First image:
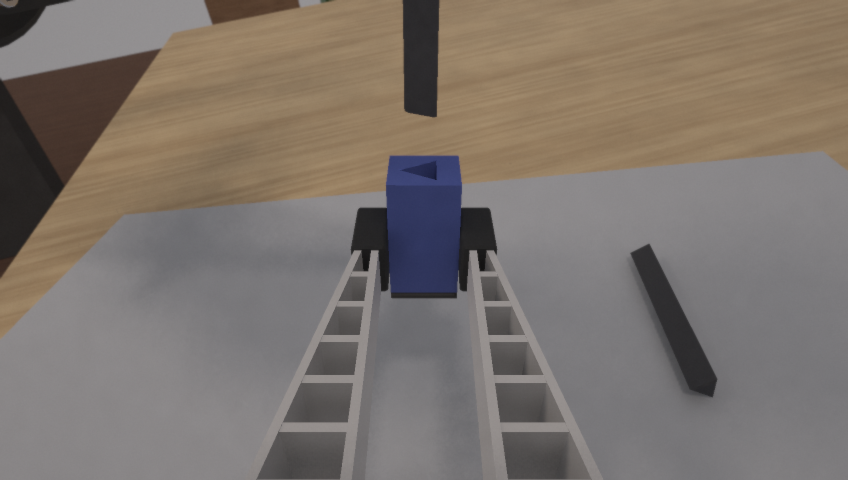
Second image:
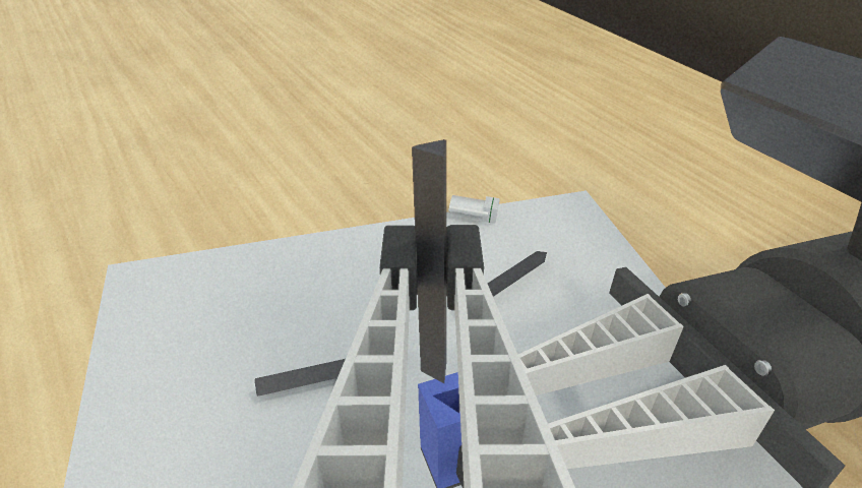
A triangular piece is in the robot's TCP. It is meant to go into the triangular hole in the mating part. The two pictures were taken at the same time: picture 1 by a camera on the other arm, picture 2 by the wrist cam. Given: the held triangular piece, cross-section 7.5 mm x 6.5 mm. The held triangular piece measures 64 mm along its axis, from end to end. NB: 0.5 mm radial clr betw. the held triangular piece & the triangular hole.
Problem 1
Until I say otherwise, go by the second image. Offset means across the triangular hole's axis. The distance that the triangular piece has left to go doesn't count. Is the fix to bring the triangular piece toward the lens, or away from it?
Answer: Away from the lens, 1.3 mm.

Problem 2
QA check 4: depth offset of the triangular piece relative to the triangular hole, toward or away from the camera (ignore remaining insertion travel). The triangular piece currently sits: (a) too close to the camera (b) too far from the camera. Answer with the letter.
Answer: a

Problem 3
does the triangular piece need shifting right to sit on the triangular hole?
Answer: yes

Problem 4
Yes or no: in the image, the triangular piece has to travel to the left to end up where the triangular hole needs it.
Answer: No

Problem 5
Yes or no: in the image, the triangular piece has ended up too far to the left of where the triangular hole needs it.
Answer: Yes

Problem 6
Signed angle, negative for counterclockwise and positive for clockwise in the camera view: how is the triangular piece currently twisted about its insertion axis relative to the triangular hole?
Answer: -4°
